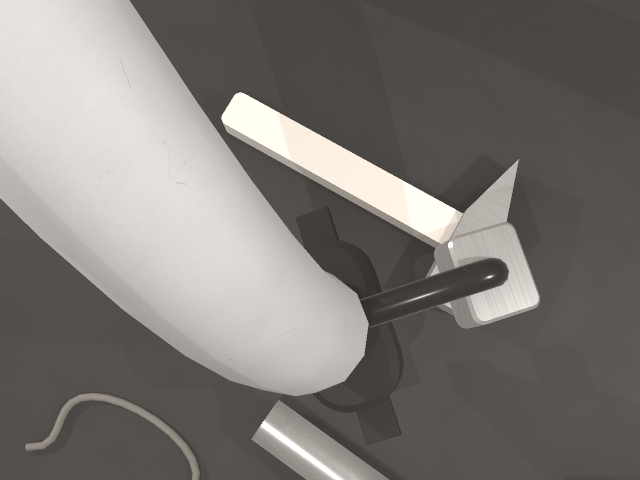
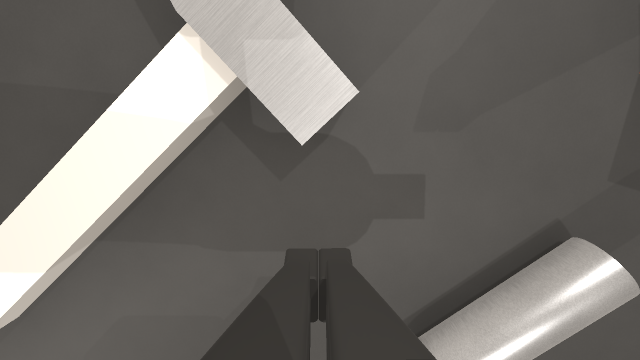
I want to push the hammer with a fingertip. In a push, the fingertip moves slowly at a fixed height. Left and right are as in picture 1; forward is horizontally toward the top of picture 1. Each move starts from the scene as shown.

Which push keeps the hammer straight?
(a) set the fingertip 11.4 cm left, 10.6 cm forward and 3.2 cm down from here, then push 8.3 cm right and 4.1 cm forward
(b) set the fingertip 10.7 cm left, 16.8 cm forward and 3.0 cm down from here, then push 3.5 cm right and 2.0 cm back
(b)

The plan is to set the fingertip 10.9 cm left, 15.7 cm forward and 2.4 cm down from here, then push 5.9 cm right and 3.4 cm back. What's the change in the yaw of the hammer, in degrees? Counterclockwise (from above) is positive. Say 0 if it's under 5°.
0

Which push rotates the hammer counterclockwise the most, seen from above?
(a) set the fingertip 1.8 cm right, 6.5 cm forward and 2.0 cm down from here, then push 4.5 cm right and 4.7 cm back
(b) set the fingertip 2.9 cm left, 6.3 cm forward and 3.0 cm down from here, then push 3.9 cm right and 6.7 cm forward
(a)

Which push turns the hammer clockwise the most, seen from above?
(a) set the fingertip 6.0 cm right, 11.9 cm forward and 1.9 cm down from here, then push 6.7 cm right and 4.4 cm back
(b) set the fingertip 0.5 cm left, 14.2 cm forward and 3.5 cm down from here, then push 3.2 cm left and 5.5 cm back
(a)

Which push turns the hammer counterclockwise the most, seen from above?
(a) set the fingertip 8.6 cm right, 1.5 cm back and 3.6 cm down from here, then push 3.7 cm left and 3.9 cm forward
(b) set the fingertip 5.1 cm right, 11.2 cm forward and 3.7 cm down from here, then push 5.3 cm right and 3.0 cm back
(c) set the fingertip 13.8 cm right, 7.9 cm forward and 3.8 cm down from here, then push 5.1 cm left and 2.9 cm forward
(c)
